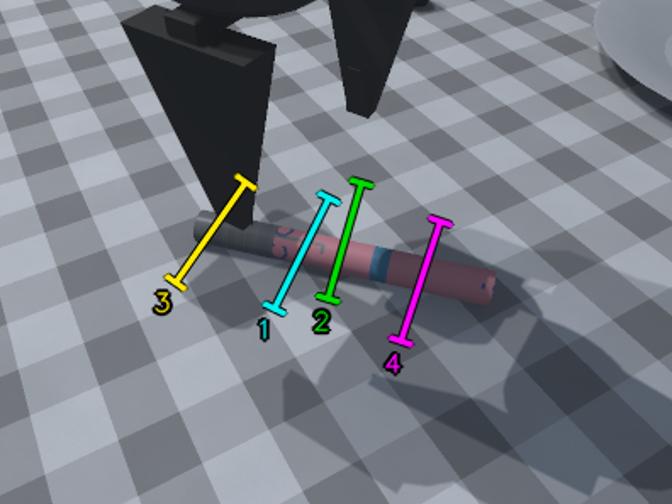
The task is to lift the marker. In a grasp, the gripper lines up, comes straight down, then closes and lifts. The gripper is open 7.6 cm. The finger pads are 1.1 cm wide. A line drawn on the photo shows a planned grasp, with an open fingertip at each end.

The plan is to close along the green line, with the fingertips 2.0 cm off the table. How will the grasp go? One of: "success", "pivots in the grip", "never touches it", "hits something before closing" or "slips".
never touches it
